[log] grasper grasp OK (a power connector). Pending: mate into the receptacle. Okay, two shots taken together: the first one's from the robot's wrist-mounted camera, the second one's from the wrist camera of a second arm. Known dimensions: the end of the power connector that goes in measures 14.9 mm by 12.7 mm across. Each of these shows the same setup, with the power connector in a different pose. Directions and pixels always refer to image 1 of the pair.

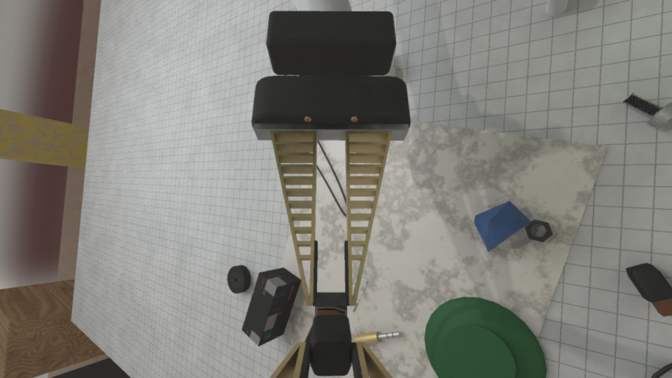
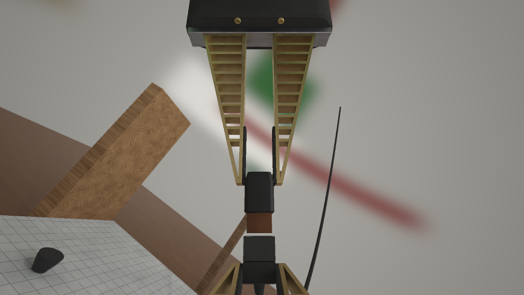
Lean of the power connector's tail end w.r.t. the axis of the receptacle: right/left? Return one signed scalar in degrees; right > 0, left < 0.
0

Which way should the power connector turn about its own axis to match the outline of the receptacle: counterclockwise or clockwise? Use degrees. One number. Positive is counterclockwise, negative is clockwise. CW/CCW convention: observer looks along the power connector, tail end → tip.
0

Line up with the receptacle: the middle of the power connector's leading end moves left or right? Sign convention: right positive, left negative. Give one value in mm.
0.0

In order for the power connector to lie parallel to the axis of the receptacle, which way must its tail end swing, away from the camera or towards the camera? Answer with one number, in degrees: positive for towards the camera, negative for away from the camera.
0

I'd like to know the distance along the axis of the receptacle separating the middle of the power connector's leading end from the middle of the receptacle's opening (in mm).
1.6 mm

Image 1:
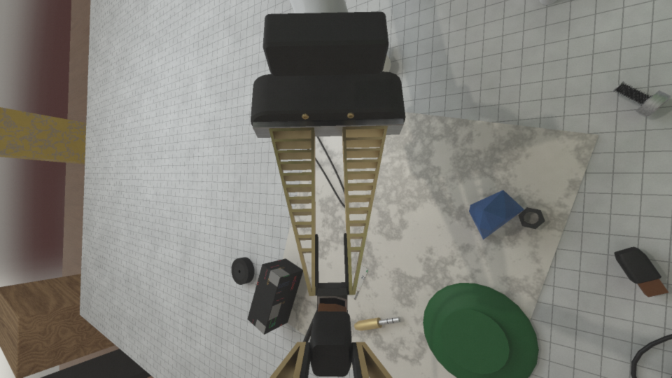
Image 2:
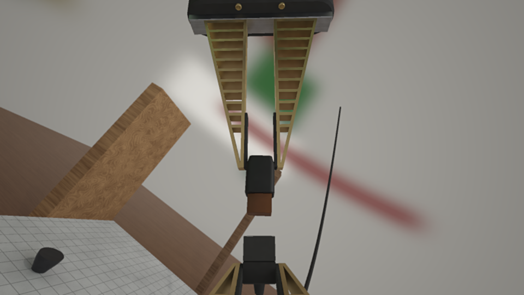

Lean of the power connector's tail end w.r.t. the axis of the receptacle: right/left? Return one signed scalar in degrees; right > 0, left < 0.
-2

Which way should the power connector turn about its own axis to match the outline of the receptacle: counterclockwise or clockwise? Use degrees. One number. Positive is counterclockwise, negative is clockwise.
1

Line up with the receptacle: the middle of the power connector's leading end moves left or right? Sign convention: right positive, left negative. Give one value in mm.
0.0

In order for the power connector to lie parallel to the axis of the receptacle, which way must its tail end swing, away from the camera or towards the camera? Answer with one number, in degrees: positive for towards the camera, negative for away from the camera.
5

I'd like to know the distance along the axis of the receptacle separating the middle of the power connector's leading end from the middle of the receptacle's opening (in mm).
12.4 mm

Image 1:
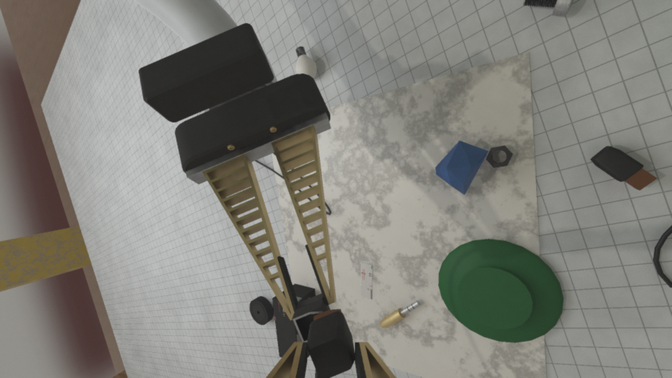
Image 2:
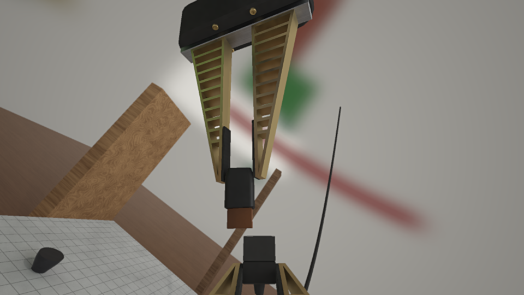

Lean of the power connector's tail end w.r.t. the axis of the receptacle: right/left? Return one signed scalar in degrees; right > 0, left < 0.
1

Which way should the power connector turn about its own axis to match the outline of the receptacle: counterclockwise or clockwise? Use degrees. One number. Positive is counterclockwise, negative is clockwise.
1

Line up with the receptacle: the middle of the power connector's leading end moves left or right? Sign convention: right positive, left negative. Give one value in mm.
-10.2

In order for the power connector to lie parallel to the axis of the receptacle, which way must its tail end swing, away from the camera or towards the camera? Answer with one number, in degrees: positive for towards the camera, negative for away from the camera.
-1

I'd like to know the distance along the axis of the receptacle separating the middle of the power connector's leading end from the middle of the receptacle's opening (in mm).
4.3 mm

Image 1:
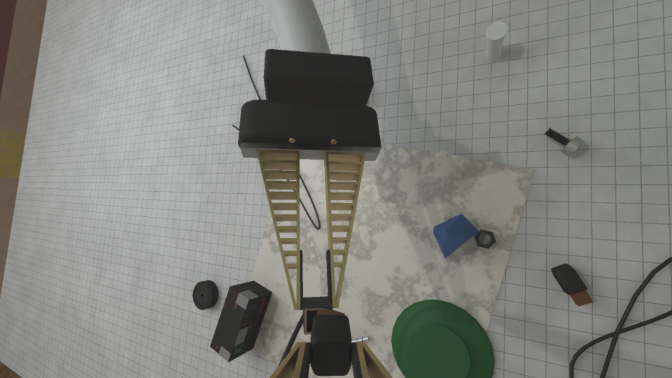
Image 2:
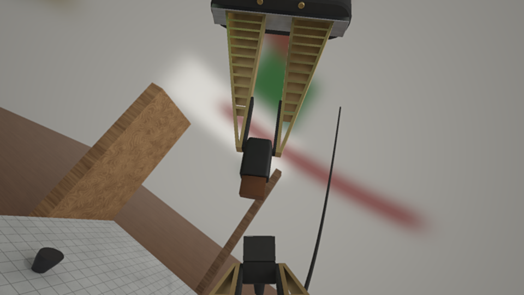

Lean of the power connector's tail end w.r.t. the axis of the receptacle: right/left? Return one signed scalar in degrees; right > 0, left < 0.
-8

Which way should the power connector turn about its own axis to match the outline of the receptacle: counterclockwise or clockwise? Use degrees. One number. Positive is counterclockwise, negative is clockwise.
0

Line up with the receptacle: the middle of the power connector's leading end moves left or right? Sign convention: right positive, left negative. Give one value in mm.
-6.7

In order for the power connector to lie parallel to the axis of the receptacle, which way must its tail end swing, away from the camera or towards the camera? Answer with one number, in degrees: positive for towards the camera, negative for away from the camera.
0

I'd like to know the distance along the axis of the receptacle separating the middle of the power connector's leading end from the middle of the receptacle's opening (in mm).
22.1 mm

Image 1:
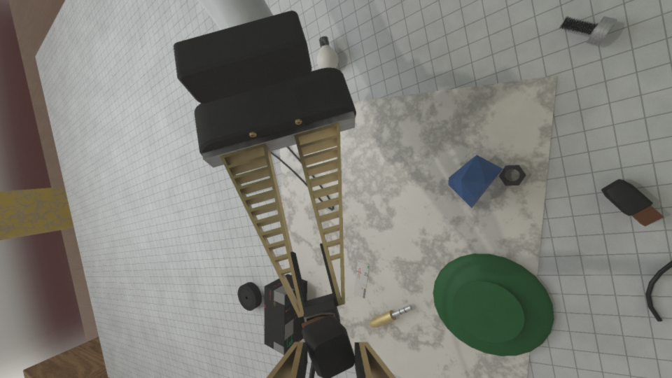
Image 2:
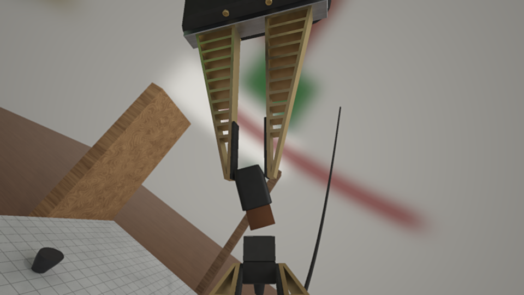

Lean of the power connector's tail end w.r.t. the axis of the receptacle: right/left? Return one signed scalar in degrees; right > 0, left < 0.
13

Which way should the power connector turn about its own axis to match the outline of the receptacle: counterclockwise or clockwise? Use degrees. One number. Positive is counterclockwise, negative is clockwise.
-2

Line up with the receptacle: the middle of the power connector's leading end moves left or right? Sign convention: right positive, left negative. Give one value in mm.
2.3

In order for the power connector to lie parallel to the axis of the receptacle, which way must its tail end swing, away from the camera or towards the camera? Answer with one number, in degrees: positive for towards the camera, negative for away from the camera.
-11

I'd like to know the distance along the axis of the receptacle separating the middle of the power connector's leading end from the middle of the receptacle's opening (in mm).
5.3 mm

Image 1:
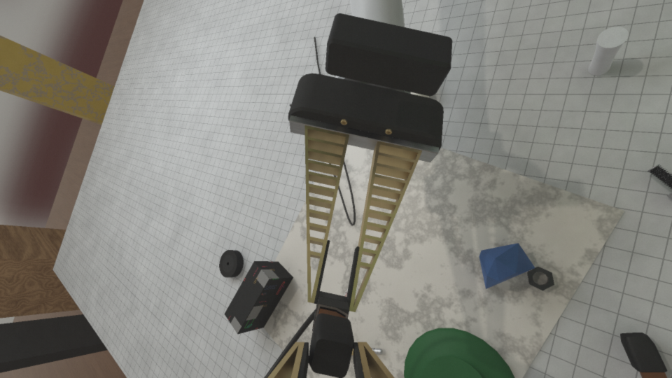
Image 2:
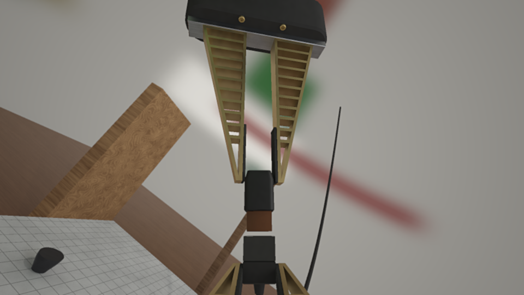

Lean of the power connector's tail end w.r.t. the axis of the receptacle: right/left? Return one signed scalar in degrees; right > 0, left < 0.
0

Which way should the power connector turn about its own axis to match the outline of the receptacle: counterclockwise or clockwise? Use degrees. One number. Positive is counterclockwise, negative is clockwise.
0

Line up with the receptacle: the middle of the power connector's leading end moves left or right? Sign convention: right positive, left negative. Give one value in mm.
0.0

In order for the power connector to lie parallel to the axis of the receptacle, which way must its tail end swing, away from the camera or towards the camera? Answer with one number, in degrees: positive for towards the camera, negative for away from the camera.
0

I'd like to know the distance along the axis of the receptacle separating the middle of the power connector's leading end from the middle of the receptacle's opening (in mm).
2.6 mm
